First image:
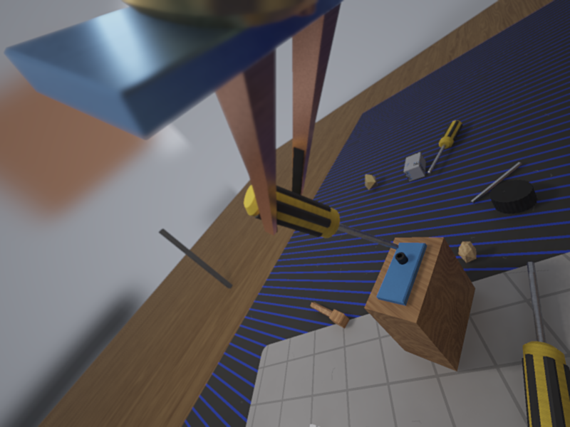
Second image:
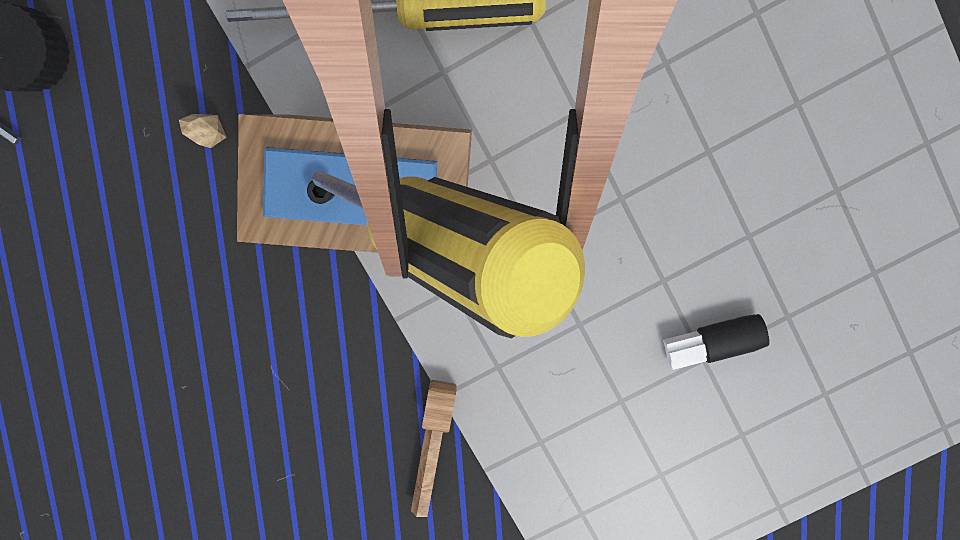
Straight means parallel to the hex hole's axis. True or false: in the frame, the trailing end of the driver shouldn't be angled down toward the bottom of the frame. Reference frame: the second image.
True

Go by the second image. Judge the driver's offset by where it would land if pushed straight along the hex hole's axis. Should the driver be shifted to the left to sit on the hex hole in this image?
Yes

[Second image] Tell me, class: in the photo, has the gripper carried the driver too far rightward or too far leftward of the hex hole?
It has carried it too far rightward.

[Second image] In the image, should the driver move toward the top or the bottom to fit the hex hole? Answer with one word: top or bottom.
bottom

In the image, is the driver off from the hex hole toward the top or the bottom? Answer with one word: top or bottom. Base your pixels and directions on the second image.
top

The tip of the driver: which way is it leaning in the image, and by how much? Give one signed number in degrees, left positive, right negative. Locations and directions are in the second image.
27.3°

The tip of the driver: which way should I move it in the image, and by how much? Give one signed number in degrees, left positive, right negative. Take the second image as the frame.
-27.3°
